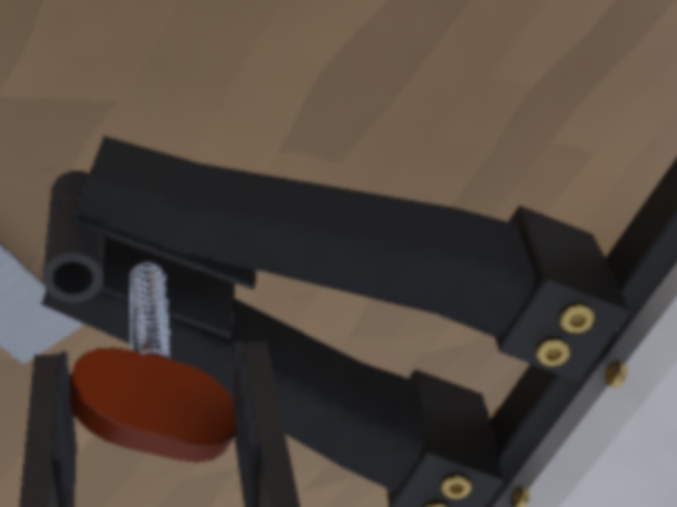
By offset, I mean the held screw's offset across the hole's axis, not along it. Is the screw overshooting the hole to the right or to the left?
right
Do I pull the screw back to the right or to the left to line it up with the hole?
left
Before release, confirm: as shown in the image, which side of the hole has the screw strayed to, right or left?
Right
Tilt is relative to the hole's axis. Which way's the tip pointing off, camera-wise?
Away from the camera.
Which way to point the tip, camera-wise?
Toward the camera.
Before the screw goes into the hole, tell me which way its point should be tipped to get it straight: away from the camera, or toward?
Toward
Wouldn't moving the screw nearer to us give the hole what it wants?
No
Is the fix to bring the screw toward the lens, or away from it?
Away from the lens, 4.8 mm.
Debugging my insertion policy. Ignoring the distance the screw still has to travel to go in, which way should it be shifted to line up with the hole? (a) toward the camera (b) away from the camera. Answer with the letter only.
b
